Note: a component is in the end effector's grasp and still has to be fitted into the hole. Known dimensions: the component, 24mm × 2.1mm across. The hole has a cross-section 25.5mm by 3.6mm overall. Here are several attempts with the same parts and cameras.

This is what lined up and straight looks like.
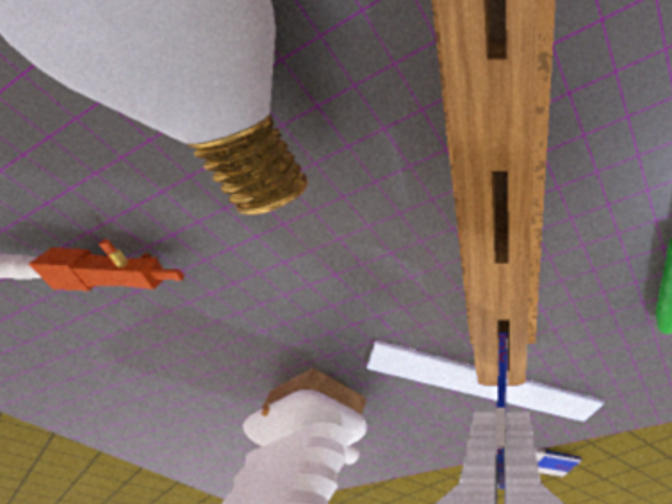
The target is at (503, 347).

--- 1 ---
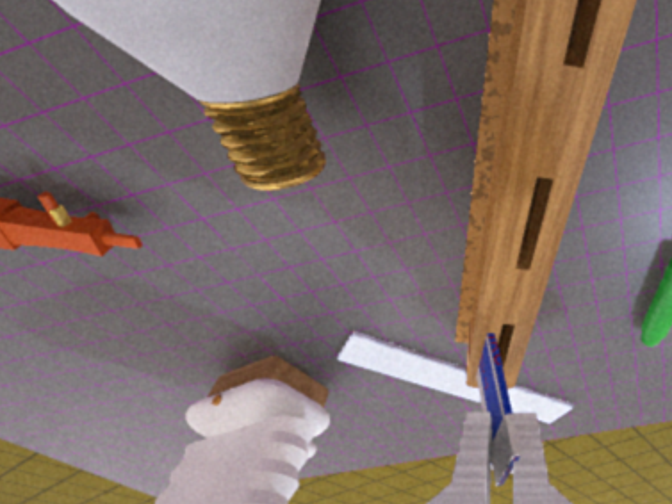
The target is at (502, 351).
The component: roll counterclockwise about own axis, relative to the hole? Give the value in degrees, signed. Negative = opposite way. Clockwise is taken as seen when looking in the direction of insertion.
-1
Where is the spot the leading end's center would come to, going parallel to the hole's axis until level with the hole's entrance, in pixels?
(484, 348)

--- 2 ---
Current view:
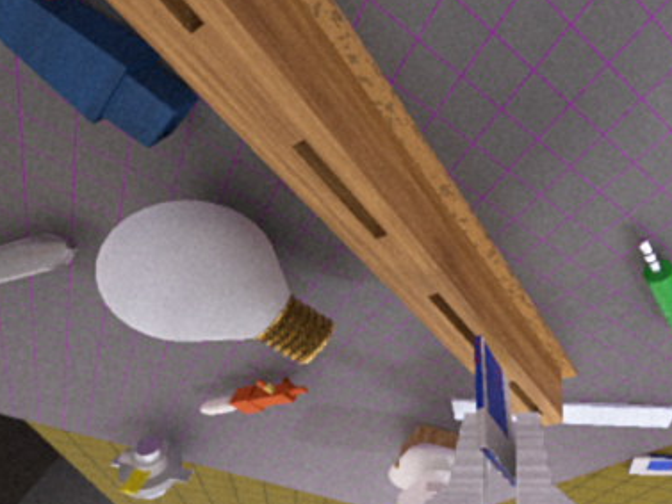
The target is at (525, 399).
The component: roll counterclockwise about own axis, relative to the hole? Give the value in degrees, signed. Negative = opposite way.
-7
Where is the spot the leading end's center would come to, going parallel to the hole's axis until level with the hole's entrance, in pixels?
(492, 351)

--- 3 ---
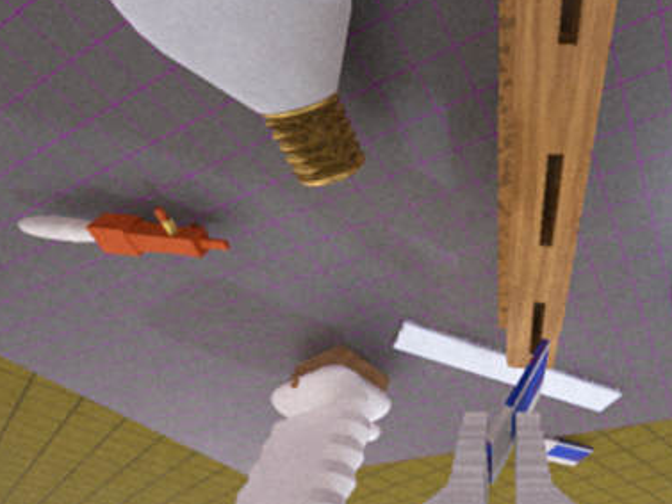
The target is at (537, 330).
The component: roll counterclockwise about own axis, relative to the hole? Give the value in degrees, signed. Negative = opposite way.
0
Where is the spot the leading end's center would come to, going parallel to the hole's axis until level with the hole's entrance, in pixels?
(542, 333)

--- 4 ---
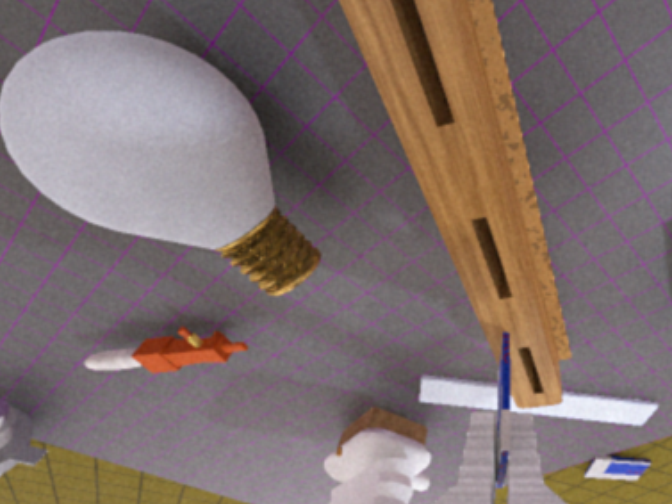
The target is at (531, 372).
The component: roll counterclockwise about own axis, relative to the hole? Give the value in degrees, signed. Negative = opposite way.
-18
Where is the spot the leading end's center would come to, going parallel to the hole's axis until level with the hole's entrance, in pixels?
(503, 355)

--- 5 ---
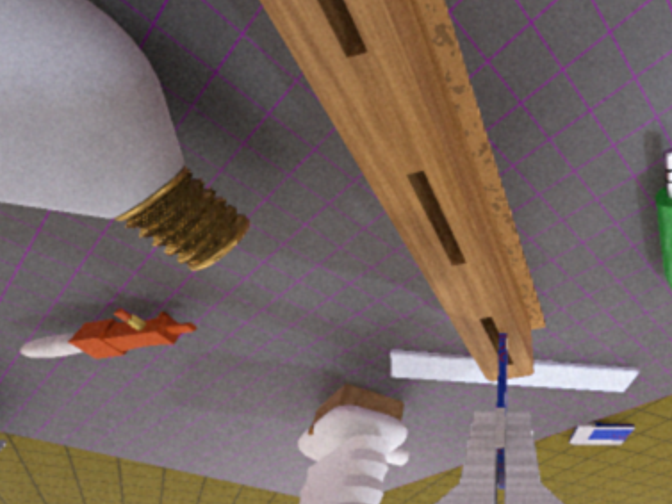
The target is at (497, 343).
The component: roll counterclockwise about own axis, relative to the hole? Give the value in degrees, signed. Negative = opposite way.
-14
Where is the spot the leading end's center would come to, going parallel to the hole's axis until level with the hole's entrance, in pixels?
(503, 352)

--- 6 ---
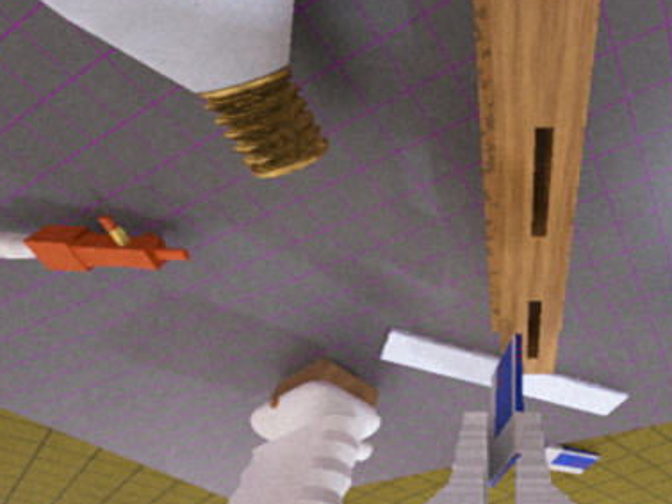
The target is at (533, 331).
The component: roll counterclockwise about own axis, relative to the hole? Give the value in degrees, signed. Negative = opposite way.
-18
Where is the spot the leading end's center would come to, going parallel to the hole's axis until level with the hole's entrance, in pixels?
(505, 351)

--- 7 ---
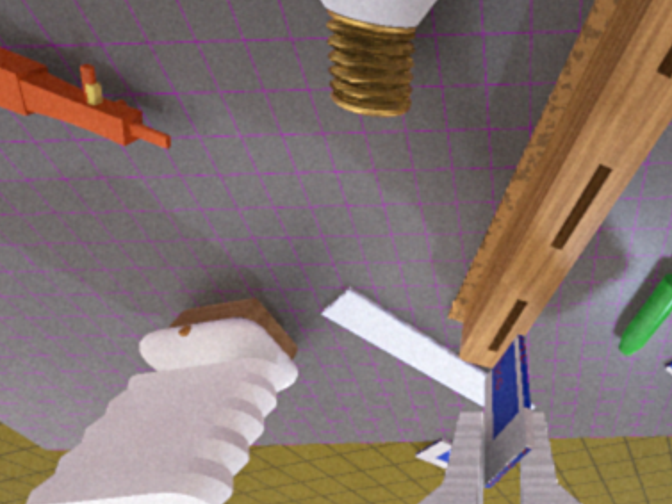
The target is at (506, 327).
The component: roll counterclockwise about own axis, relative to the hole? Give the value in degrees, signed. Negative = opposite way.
-3
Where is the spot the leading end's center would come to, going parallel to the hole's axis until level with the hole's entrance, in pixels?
(503, 332)
